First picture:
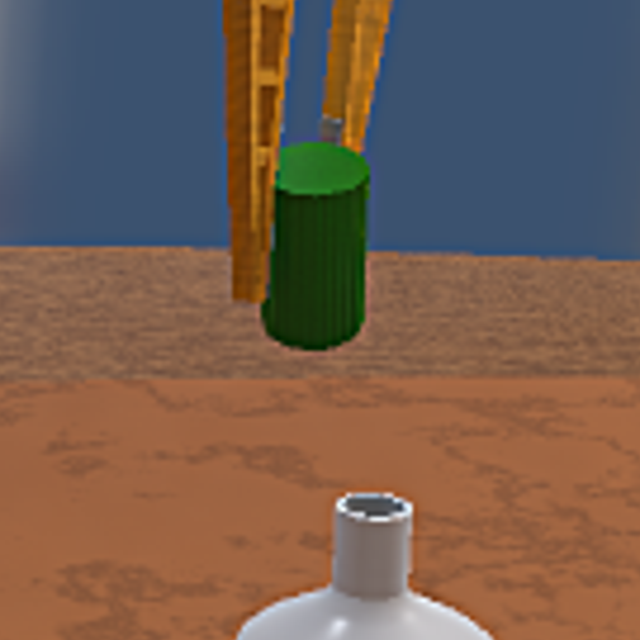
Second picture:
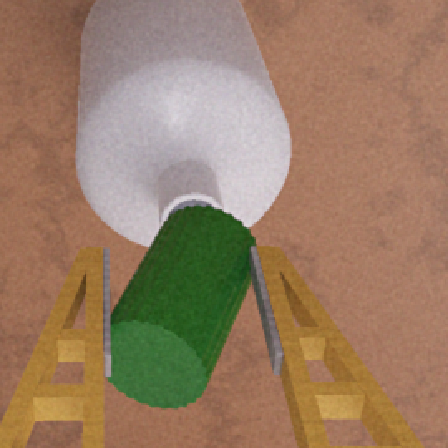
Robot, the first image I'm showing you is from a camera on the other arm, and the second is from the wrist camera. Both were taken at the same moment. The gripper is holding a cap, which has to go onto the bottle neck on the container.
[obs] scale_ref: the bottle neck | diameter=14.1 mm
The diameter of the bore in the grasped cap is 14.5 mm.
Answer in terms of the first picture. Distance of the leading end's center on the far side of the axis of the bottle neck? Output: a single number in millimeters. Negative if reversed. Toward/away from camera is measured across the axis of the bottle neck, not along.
5
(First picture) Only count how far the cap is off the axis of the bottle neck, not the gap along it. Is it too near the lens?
No
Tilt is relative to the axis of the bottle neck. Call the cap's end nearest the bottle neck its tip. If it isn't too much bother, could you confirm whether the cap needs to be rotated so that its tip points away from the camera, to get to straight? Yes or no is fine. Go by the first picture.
No
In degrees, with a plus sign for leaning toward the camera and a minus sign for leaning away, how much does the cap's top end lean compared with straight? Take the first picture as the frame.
+23°
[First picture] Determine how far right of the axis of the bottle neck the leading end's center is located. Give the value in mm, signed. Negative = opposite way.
-13
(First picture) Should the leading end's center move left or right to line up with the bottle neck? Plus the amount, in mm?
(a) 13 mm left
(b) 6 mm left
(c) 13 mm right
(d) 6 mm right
c
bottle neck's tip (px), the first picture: [374, 505]
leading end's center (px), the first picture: [313, 320]
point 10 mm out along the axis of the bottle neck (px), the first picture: [377, 452]
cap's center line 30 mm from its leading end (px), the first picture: [315, 171]
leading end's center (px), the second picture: [208, 248]
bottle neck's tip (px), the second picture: [193, 223]
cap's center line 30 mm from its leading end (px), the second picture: [150, 363]
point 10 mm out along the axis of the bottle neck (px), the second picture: [197, 248]
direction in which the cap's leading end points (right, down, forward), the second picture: [0.37, -0.61, 0.70]
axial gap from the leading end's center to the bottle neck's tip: 32 mm
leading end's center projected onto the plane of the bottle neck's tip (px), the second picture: [193, 164]
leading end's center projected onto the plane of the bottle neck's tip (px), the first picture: [303, 492]
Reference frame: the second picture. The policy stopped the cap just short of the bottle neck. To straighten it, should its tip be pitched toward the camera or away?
Its tip should be pitched away from the camera.
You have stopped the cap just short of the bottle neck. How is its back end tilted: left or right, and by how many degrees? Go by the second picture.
Left, 23°
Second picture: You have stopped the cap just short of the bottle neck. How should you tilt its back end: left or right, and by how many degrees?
Right, 23°
